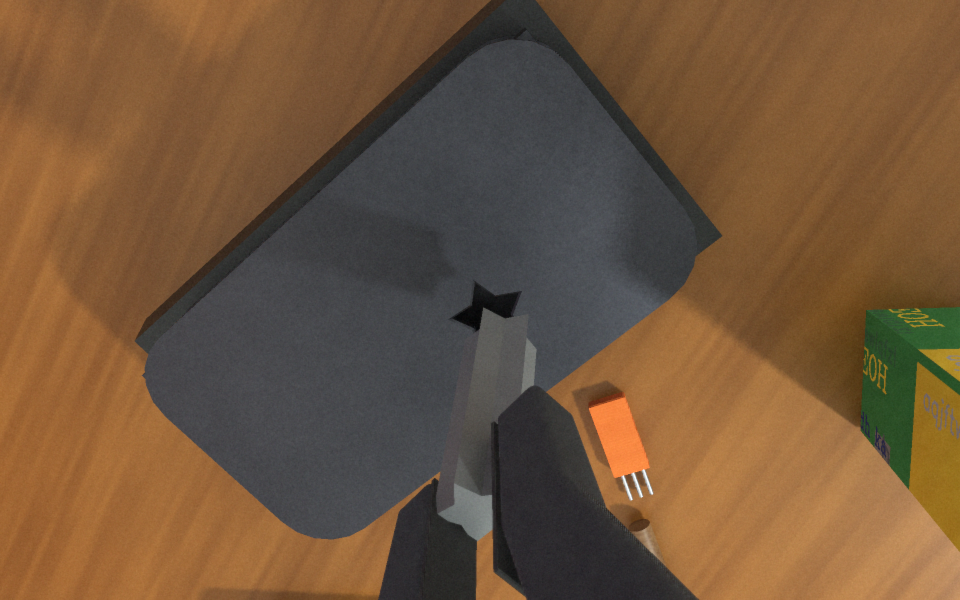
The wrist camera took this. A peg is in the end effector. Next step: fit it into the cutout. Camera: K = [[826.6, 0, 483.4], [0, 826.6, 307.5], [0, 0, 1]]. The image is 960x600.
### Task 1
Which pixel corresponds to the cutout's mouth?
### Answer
x=489, y=316
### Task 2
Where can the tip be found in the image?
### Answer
x=502, y=334
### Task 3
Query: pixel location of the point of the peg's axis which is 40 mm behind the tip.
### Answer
x=480, y=501
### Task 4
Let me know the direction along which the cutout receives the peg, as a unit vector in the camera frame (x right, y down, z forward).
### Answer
[0.02, -0.35, 0.93]
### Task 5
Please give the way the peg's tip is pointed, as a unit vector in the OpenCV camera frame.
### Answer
[0.10, -0.59, 0.80]
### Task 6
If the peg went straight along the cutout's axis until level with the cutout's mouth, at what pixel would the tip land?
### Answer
x=502, y=304
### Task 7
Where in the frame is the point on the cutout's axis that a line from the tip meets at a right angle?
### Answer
x=488, y=347
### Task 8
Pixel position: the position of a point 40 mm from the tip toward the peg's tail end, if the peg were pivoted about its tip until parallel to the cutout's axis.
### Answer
x=501, y=443
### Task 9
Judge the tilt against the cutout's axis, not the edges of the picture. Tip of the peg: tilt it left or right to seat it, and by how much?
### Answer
Left by 4°
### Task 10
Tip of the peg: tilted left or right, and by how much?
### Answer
Right by 4°
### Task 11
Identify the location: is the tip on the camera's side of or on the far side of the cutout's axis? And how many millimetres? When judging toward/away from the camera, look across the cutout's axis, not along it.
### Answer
camera's side, 2.7 mm
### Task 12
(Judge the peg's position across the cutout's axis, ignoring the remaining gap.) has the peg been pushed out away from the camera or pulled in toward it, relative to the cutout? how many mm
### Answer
pulled in toward the camera, 2.7 mm
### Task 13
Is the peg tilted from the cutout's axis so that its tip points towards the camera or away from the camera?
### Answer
towards
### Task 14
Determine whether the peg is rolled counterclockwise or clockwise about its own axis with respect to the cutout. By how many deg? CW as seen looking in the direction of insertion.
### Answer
counterclockwise, 6 degrees
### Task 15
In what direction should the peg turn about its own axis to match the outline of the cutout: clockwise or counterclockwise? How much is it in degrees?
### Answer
clockwise, 6 degrees
